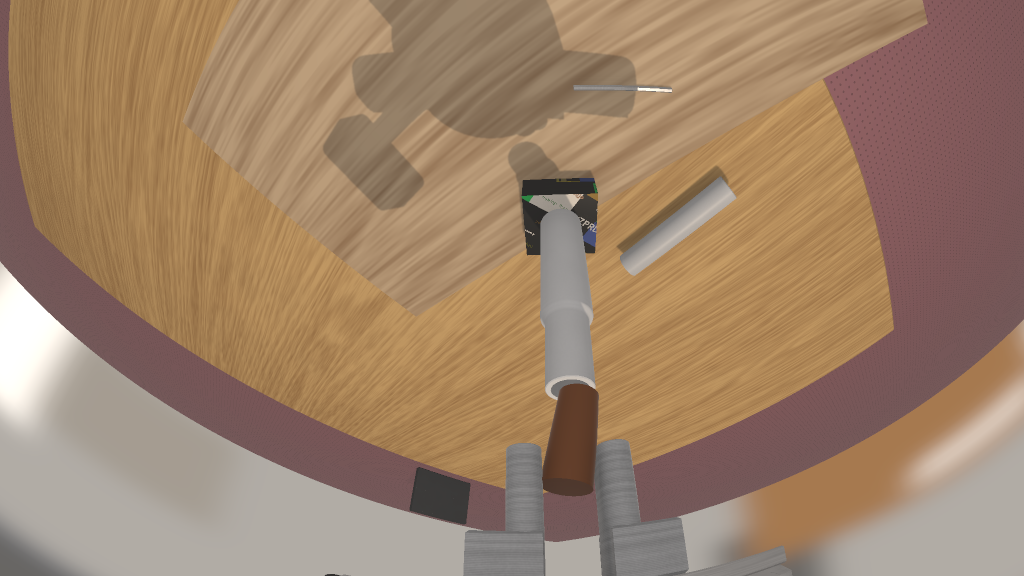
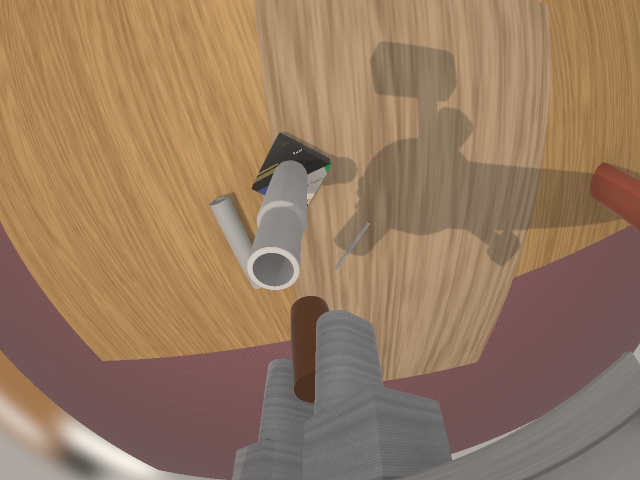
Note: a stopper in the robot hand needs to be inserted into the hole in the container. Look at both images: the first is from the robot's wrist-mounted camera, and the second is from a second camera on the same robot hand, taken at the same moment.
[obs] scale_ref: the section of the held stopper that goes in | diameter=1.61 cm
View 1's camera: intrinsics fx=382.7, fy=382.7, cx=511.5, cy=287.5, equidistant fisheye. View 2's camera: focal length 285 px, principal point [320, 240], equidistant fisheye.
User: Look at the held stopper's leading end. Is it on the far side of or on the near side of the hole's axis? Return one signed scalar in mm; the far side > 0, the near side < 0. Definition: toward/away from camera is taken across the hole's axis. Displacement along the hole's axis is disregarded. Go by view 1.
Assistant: -17.1
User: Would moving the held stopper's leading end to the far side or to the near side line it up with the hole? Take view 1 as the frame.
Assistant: Far side
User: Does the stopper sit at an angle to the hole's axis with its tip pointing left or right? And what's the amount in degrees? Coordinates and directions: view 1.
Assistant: 8° right
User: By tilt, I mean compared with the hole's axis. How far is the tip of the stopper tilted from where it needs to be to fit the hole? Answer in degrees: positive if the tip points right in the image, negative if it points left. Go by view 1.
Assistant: +8°
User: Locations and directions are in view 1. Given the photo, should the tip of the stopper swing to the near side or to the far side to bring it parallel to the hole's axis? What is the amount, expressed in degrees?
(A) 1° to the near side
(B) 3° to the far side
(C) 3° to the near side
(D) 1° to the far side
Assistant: C
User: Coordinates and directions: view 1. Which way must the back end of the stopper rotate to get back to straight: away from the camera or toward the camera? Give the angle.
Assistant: Away from the camera, 3°
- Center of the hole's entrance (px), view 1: [570, 389]
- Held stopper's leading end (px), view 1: [578, 395]
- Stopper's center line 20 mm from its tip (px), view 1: [572, 444]
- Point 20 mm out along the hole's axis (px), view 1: [571, 433]
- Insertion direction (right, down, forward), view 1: [0.06, -0.69, 0.72]
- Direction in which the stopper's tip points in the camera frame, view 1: [0.20, -0.66, 0.73]
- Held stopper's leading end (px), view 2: [309, 311]
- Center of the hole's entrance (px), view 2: [273, 270]
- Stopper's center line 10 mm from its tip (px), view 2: [312, 329]
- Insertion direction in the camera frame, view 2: [-0.03, -0.51, 0.86]
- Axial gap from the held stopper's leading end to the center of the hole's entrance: 12.6 mm
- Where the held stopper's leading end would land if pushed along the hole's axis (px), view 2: [309, 289]
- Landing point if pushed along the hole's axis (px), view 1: [577, 366]
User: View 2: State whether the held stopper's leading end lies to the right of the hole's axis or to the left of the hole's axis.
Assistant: Right
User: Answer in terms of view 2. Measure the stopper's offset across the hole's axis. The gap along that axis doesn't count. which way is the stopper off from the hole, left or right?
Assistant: right
